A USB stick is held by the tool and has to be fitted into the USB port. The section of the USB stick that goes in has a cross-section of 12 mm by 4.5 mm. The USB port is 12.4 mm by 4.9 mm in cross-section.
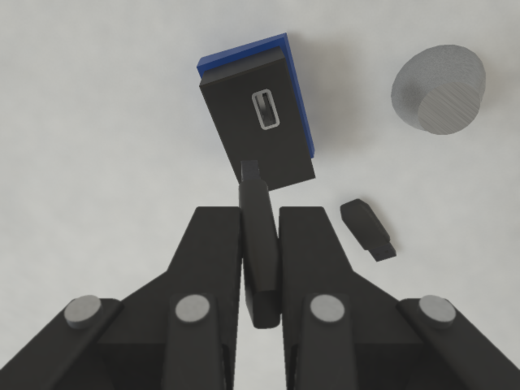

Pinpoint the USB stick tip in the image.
(249, 178)
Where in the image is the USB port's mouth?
(266, 110)
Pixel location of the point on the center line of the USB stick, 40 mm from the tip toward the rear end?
(264, 294)
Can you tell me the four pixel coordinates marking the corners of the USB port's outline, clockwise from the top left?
(254, 96), (267, 91), (277, 123), (264, 127)
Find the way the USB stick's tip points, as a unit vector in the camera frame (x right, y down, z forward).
[-0.10, -0.59, 0.80]
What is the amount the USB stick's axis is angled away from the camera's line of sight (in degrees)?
34 degrees
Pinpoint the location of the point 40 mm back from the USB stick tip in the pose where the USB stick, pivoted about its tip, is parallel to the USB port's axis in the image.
(253, 288)
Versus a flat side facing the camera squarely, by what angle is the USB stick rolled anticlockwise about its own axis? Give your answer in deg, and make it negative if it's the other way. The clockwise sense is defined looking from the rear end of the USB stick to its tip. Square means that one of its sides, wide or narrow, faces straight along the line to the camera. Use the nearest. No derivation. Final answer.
-6
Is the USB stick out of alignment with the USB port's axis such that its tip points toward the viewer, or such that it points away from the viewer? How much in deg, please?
toward, 3 degrees
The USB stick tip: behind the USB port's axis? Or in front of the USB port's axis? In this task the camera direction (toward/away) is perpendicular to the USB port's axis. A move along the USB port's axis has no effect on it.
behind
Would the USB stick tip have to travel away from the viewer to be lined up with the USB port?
no
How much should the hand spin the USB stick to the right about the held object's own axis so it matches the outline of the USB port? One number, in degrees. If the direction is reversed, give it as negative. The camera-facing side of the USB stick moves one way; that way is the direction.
-17
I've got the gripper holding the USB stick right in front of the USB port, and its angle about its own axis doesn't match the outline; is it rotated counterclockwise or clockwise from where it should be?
It's rotated 17° clockwise from where it should be.
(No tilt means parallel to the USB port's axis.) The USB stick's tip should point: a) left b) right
b
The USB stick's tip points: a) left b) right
a
